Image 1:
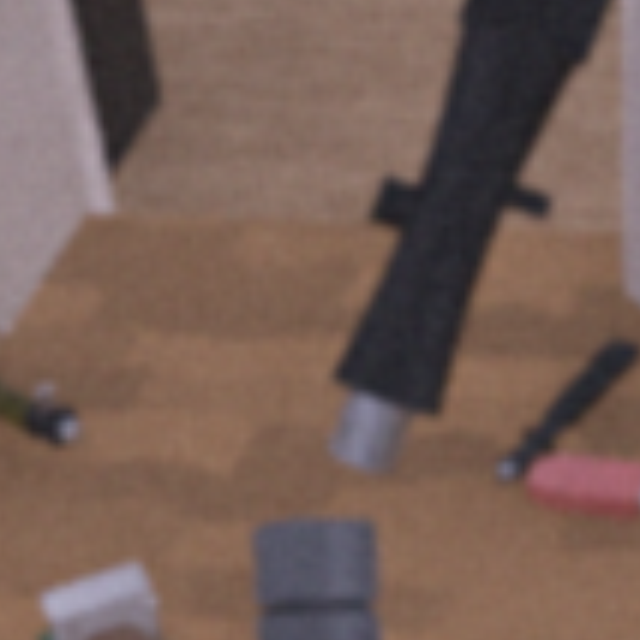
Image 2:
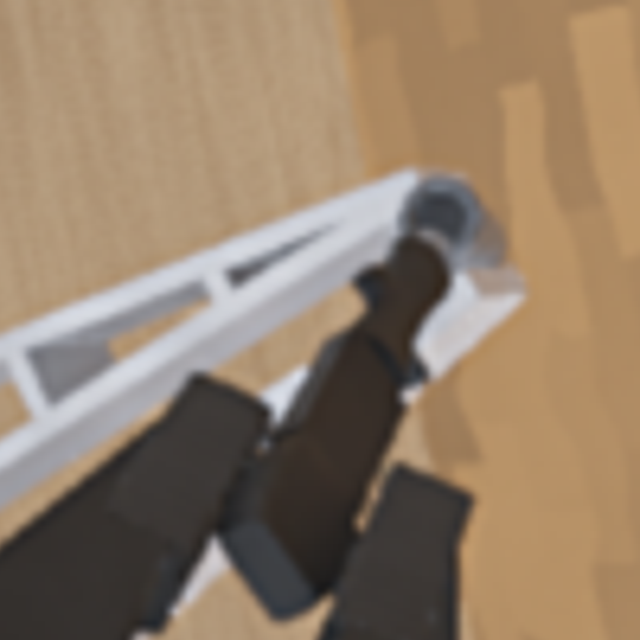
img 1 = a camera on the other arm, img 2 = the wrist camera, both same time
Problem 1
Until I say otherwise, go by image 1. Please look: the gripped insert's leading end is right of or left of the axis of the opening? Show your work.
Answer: Tip at (359, 462), opening at (314, 523)
Gap along the axis ≈ 4.0 mm
Pushed straight in, it lands at (361, 518)
Its miss has a component of 47.5 px right
Scale that way ≈ 13.98 px/mm
Offset = 47.5 / 13.98 = 3.4 mm
So: right
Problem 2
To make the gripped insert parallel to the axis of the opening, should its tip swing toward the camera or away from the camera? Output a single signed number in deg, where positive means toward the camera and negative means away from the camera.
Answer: 15
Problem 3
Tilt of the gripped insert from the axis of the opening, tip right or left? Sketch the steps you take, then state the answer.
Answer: Tip at (359, 462)
30 mm back along its center line: (518, 48)
If it were straight, that would be at (344, 48)
The difference has a component of 167.4 px right
At about 14.57 px/mm, that's 167.4 / 14.57 = 11.5 mm
Its back end leans asin(11.5 / 30) = 23° that way, so its tip points left
So: left
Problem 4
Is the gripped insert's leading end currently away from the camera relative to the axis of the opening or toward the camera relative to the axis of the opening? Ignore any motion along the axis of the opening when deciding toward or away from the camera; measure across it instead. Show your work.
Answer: Tip at (359, 462), opening at (314, 523)
Gap along the axis ≈ 4.0 mm
Pushed straight in, it lands at (361, 518)
Its miss has a component of 3.2 px toward the camera
Scale that way ≈ 1.35 px/mm
Offset = 3.2 / 1.35 = 2.4 mm
So: toward
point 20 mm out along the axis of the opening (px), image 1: (304, 252)
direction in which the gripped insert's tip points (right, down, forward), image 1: [-0.33, 0.91, 0.27]
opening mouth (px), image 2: (439, 218)
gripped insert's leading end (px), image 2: (428, 253)
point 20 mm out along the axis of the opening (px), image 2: (408, 190)
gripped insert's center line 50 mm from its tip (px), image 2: (318, 471)
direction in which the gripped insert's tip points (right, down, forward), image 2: [-0.01, -0.35, 0.94]
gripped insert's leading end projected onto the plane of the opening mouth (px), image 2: (433, 257)
